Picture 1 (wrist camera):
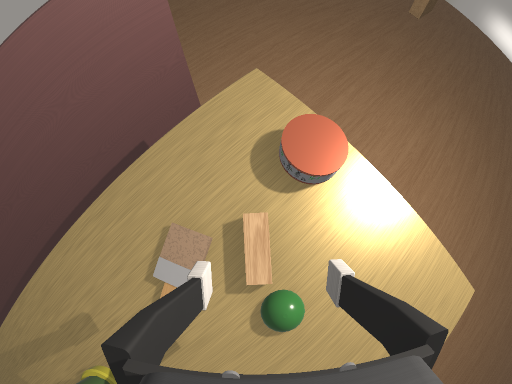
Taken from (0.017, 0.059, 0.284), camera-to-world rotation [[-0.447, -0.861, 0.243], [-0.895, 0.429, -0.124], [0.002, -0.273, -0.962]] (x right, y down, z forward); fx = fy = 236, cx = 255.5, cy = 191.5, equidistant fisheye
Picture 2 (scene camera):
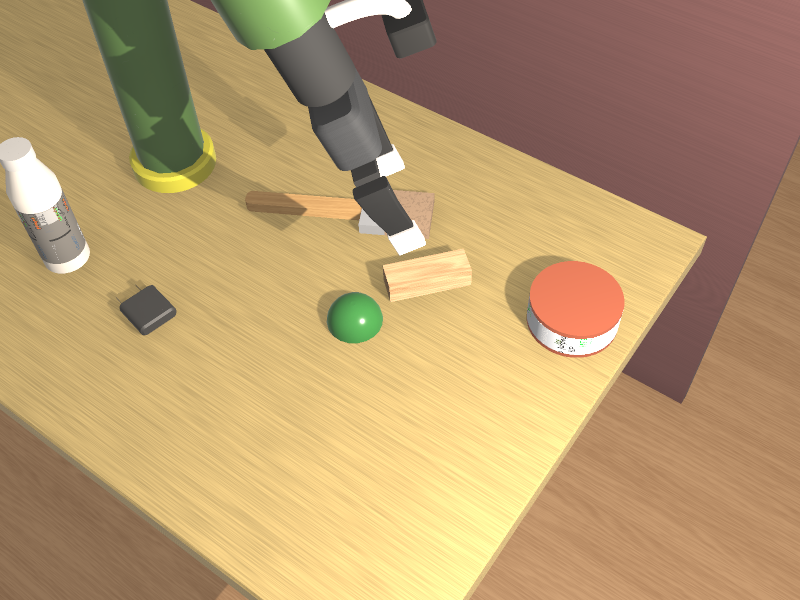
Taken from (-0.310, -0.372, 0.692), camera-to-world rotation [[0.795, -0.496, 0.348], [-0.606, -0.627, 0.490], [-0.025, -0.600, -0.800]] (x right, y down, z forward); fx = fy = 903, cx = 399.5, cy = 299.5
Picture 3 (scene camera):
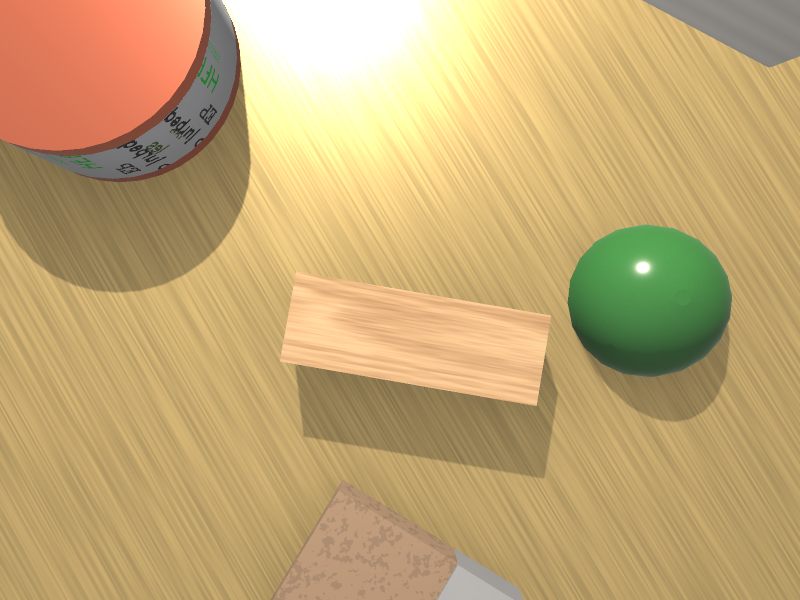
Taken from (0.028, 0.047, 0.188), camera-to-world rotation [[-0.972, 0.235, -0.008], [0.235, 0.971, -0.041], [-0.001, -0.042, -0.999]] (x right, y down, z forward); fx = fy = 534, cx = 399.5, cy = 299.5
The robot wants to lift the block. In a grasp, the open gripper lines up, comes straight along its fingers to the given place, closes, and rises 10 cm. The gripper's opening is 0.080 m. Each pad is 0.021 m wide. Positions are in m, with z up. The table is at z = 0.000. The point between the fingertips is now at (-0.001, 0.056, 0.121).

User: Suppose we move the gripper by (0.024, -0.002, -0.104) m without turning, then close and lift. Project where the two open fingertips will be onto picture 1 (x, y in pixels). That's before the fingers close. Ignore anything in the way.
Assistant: (220, 250) and (291, 250)

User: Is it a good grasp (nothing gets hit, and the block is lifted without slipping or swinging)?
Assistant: Yes

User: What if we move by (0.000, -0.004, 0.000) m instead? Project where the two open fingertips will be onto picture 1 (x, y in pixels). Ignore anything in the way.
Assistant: (217, 274) and (332, 272)

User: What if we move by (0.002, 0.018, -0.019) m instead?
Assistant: (194, 282) and (298, 283)

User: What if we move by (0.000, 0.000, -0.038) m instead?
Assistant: (219, 273) and (314, 272)

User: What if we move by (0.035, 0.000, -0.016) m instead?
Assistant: (196, 234) and (300, 234)

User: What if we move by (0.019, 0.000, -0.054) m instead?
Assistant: (213, 253) and (300, 253)

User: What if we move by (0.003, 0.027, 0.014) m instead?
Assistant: (169, 291) and (294, 294)

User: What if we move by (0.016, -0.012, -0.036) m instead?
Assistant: (223, 251) and (318, 250)

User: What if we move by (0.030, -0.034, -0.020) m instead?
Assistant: (239, 221) and (338, 220)
